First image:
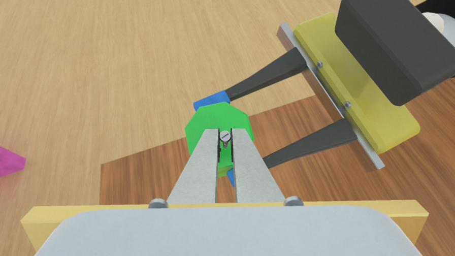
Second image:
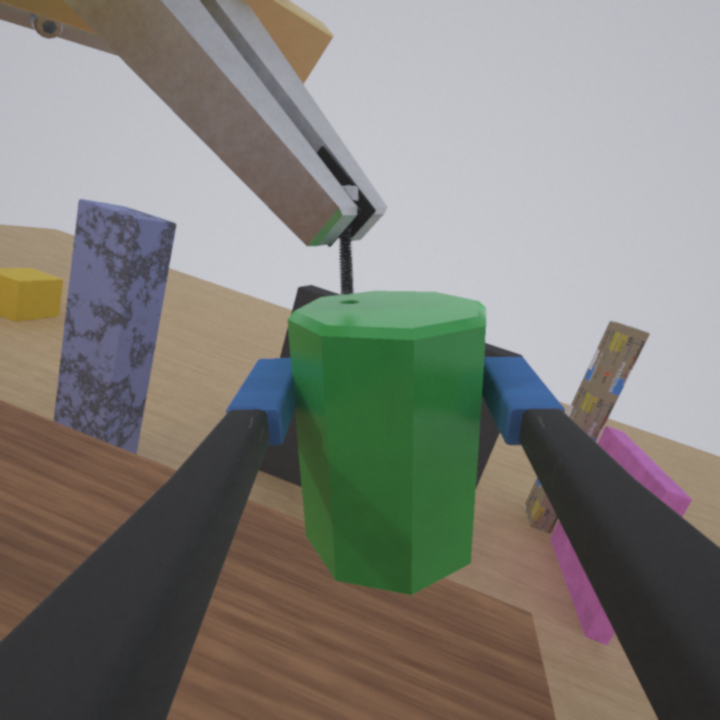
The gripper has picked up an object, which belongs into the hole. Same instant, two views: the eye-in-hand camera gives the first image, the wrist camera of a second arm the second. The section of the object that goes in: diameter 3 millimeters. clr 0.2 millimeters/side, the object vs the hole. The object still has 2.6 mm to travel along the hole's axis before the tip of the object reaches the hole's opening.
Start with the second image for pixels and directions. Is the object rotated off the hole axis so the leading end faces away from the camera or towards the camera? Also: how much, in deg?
0°
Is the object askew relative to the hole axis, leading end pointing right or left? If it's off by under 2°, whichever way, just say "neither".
neither
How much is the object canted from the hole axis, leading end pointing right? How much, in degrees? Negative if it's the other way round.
0
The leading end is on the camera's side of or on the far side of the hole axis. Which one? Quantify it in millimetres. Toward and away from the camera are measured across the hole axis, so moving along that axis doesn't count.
4.5 mm to the camera's side
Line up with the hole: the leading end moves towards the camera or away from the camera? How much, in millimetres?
4.5 mm away
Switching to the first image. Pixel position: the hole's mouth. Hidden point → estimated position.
(218, 149)
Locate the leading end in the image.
(225, 145)
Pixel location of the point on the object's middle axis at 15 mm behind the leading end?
(225, 138)
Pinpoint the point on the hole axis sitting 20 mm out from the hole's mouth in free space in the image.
(216, 141)
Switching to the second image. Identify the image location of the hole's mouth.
(349, 302)
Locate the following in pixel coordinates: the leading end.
(347, 293)
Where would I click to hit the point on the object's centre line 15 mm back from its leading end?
(344, 216)
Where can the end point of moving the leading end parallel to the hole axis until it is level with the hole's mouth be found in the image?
(347, 306)
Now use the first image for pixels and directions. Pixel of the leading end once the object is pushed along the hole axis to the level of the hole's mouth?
(225, 146)
